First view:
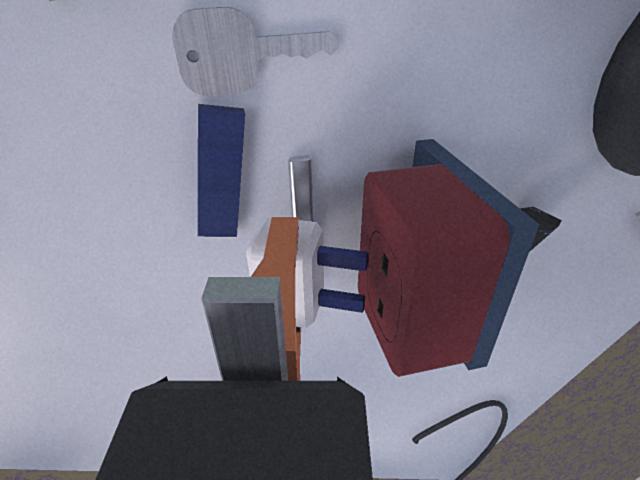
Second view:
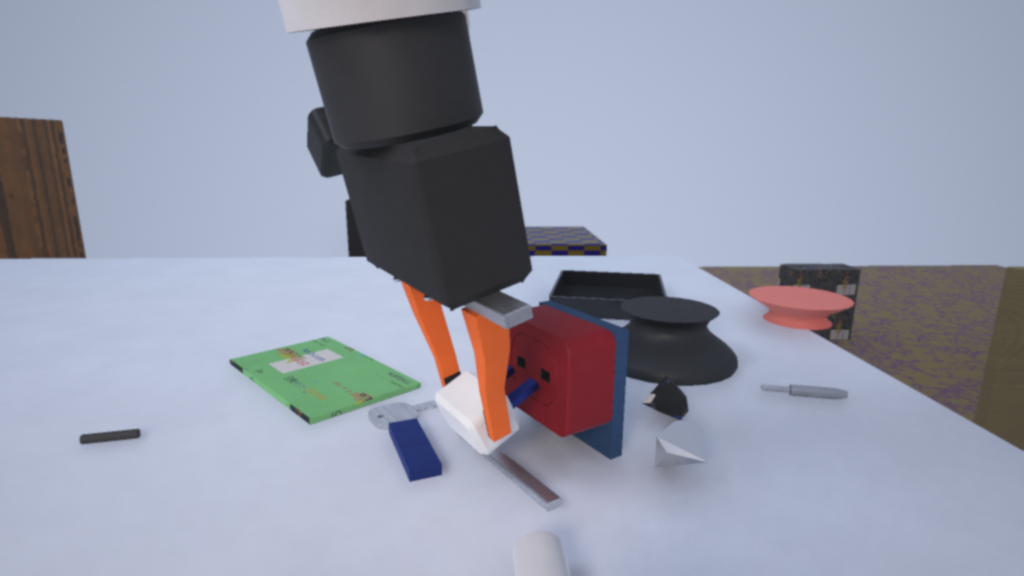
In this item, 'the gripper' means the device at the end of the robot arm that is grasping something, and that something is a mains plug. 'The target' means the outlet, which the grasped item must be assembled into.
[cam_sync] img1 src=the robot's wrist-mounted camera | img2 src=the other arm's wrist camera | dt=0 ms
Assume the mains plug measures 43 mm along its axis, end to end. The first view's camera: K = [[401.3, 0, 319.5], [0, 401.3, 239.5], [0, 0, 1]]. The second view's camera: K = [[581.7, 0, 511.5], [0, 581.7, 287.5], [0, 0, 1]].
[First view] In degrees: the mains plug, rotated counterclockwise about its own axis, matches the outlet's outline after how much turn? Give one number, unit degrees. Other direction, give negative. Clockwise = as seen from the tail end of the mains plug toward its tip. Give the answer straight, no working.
2
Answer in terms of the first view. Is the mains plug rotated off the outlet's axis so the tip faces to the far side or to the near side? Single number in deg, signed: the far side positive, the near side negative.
-19
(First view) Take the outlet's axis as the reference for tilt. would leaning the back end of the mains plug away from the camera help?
no
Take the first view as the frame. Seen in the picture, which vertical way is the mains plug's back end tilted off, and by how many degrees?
Up, 18°
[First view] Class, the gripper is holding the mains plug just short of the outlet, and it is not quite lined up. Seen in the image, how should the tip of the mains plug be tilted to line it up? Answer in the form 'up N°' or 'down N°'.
up 18°
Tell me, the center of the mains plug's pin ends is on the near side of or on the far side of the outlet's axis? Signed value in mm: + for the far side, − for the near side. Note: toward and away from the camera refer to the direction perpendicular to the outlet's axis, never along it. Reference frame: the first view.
1.2
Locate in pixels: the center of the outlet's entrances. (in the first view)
(382, 286)
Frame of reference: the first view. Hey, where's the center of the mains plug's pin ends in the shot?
(366, 283)
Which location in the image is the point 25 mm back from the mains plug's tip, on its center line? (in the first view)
(302, 274)
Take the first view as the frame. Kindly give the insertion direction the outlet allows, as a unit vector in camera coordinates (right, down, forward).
[0.97, -0.14, 0.18]
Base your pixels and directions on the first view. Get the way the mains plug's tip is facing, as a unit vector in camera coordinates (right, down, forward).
[0.98, 0.12, -0.18]
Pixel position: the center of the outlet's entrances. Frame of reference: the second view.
(532, 368)
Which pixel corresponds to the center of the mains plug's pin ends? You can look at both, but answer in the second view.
(522, 374)
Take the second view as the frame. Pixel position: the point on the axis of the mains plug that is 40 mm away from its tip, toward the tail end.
(461, 422)
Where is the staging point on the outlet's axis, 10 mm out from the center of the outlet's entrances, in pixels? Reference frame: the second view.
(516, 372)
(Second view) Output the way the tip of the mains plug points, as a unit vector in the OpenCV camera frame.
[0.76, -0.53, 0.37]
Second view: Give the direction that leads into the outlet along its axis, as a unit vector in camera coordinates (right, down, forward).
[0.84, -0.13, 0.53]
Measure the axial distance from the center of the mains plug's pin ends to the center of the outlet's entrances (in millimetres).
5.7 mm
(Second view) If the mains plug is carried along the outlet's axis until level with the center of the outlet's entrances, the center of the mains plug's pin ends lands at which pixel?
(532, 372)
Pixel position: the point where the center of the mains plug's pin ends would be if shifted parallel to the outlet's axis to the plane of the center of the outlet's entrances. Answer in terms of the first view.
(380, 281)
